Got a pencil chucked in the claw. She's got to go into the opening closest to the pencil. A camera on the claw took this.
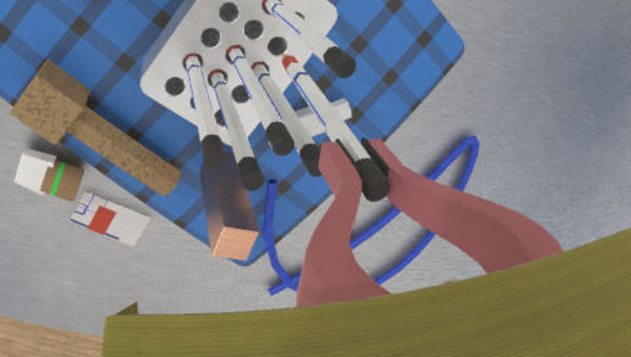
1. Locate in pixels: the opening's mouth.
[277, 46]
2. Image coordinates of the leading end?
[282, 53]
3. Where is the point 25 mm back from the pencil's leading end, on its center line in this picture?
[293, 68]
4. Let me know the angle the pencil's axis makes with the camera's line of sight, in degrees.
20
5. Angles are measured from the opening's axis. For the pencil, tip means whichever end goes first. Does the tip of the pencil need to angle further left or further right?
Further left
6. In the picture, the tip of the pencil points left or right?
right
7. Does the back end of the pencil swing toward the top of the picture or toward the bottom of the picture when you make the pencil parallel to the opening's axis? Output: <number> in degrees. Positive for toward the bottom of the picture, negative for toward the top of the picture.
1
